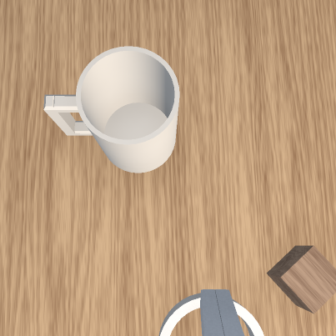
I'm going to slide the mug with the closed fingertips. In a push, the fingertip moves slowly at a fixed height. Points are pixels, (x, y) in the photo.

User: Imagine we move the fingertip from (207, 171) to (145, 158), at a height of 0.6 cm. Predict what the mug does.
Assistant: It slides, and turns clockwise by about 15° (seen from above).
